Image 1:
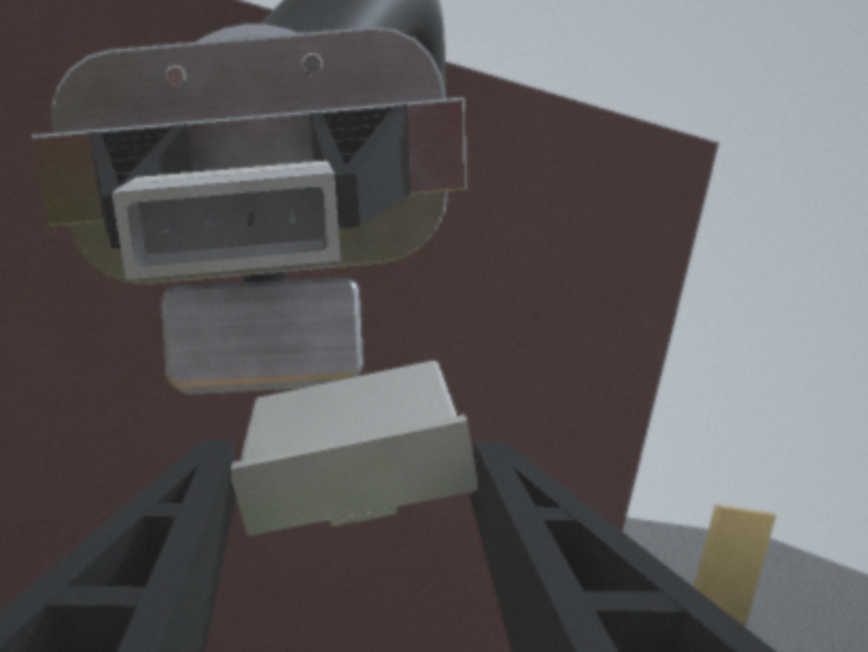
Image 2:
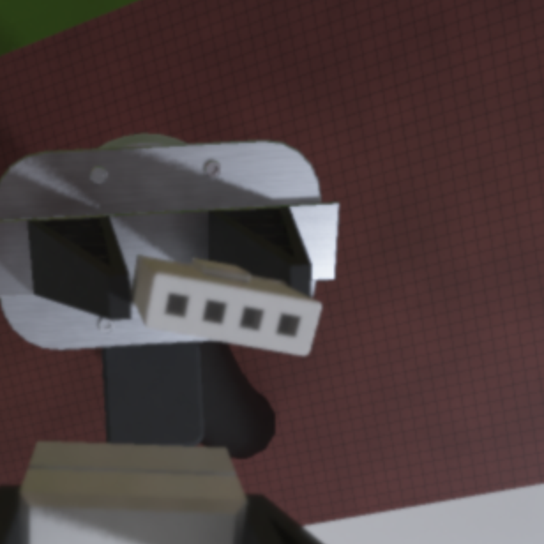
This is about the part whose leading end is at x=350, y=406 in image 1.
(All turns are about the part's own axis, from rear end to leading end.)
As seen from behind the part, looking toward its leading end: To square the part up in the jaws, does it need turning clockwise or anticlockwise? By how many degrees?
Clockwise, 13°
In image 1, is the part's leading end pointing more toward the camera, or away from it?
Away
